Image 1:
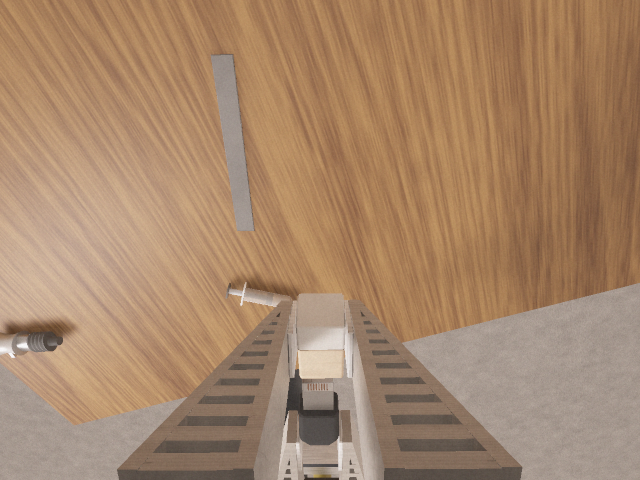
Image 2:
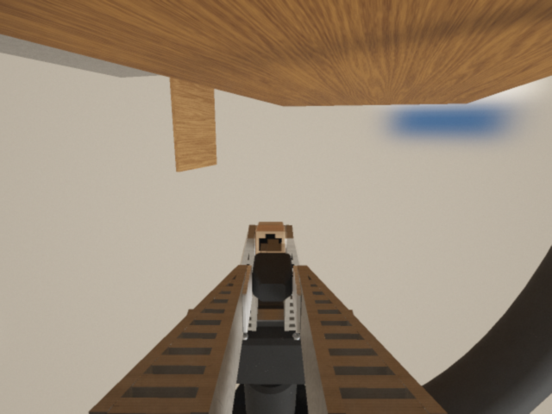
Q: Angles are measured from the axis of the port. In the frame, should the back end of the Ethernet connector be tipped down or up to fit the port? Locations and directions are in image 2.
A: up

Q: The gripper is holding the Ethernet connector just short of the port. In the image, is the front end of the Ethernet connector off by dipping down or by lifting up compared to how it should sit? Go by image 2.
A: up

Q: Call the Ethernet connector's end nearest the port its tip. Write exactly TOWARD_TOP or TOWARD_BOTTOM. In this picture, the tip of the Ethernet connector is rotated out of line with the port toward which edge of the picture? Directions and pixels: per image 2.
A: TOWARD_TOP

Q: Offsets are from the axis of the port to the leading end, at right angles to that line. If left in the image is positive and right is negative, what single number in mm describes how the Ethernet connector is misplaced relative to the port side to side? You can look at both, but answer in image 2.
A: -1.5 mm

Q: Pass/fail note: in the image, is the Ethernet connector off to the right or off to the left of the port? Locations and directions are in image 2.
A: Off to the right
